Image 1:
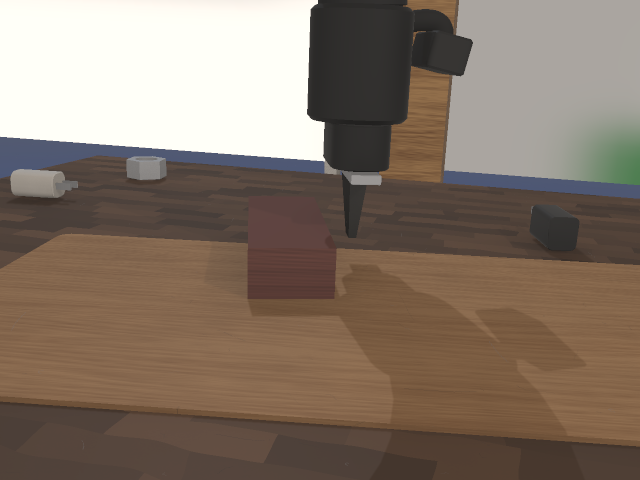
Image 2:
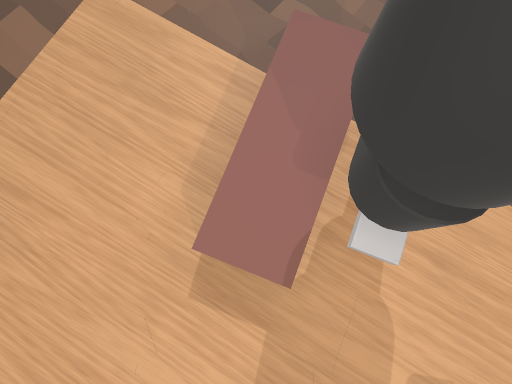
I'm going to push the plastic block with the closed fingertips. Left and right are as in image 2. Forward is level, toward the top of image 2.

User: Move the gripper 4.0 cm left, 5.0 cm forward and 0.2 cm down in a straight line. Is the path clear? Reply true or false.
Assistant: false
